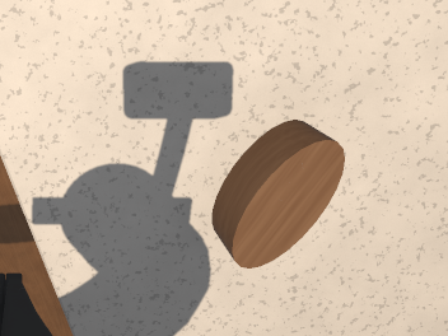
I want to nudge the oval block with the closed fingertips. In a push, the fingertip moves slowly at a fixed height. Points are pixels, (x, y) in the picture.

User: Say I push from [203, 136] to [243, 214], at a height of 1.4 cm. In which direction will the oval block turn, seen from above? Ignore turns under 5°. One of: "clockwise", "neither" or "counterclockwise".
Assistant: counterclockwise

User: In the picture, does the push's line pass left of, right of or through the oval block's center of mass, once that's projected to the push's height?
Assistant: Left of it

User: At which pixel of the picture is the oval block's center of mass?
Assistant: [272, 193]

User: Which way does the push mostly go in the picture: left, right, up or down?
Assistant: down
